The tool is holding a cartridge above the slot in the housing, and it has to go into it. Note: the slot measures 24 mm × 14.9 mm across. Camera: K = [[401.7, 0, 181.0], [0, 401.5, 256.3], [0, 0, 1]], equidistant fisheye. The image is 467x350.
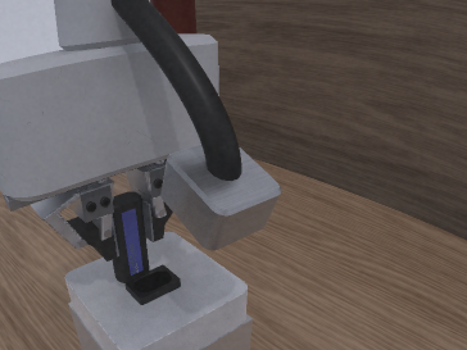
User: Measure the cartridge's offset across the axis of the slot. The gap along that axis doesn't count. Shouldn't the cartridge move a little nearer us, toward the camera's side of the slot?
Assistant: Yes
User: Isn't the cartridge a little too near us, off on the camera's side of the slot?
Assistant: No
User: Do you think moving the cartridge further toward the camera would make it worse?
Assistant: No
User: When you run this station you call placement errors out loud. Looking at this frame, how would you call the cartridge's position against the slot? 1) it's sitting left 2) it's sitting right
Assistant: 1
